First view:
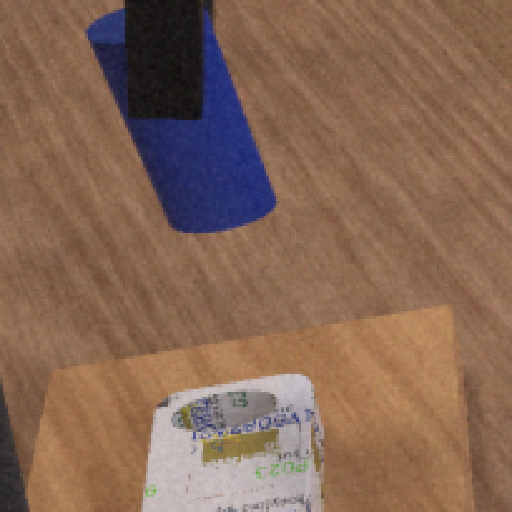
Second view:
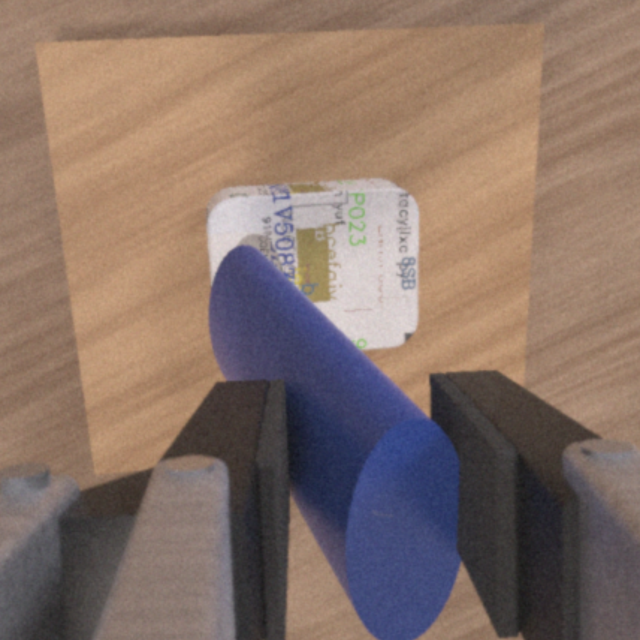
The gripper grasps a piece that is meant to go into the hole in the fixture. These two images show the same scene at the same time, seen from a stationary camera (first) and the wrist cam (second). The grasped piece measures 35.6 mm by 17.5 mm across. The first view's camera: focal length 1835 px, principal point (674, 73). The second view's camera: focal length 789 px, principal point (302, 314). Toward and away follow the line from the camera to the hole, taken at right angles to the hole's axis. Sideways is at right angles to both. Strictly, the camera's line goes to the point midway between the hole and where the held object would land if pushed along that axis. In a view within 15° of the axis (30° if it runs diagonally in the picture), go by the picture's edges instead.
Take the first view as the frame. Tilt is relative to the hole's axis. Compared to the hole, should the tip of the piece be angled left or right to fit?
Left.
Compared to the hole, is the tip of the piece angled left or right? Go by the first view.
Right.
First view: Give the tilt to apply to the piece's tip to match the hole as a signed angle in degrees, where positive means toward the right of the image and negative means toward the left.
-5°
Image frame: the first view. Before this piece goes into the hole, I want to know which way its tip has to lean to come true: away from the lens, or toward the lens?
Toward the lens
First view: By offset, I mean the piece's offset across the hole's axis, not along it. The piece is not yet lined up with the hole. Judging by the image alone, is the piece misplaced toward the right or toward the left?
Toward the right
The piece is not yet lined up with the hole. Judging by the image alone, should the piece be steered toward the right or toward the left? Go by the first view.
Toward the left
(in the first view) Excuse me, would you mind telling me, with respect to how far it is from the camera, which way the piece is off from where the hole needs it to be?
Too far from the camera
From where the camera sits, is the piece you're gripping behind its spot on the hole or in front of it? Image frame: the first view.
Behind
